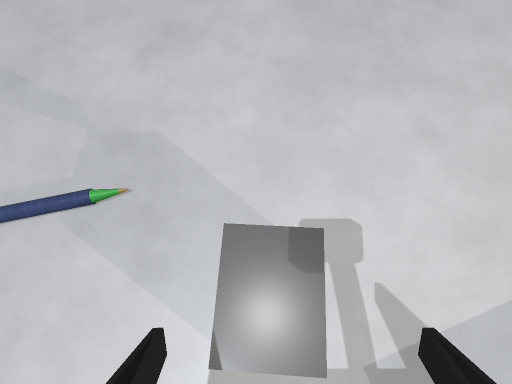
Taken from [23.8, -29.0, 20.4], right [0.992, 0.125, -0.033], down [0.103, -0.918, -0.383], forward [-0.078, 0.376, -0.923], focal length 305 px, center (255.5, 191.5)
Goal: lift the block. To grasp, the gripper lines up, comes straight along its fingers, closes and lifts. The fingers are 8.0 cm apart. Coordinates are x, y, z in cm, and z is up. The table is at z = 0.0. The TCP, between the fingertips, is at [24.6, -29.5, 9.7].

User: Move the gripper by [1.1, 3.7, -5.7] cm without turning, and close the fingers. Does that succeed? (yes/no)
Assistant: no
